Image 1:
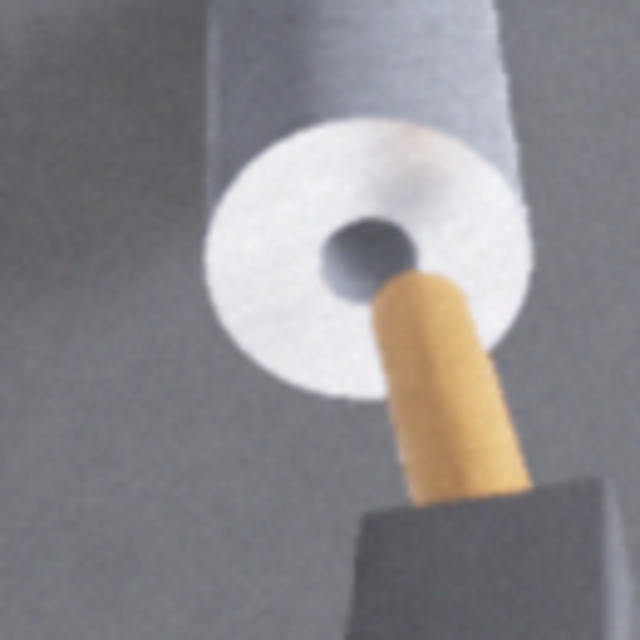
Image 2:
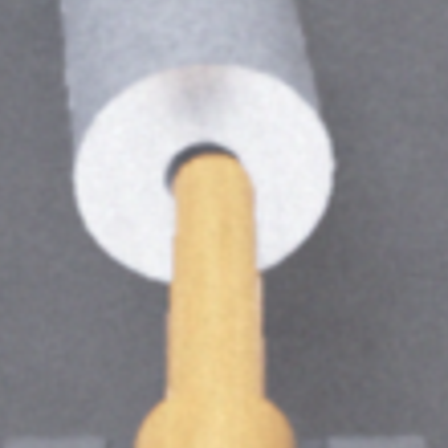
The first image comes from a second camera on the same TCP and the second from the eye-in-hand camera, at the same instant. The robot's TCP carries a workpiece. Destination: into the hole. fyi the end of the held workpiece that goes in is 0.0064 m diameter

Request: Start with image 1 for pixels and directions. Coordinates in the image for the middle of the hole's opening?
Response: x=368, y=262

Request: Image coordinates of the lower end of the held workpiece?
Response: x=418, y=311

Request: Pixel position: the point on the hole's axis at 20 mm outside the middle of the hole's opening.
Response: x=381, y=441

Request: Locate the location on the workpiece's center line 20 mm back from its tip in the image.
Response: x=463, y=468

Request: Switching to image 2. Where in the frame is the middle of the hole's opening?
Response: x=204, y=176

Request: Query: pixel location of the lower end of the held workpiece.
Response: x=214, y=188

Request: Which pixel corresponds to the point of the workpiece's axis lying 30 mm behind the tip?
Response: x=215, y=387

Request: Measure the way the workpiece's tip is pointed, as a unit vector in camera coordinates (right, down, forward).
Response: [0.00, -0.47, 0.88]

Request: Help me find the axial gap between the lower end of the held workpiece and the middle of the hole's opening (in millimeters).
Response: 6.4 mm

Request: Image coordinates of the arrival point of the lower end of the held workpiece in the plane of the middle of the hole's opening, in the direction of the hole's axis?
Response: x=207, y=145

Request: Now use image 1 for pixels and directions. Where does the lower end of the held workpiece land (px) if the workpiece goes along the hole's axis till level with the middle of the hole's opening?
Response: x=413, y=257

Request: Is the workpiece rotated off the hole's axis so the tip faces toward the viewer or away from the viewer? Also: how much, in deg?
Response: Away, 5°

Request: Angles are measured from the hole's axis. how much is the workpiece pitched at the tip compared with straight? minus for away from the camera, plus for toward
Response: -5°

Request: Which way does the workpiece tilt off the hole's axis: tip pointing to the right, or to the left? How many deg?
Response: Left, 5°

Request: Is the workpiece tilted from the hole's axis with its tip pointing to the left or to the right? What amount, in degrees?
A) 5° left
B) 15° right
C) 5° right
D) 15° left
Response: A

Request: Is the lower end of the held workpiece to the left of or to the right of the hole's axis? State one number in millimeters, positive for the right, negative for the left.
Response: 2.9

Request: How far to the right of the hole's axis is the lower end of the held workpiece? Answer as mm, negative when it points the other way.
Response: 2.9

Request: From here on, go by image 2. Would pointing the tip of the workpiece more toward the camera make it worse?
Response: No

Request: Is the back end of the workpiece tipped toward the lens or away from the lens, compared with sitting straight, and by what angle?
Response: Toward the lens, 6°
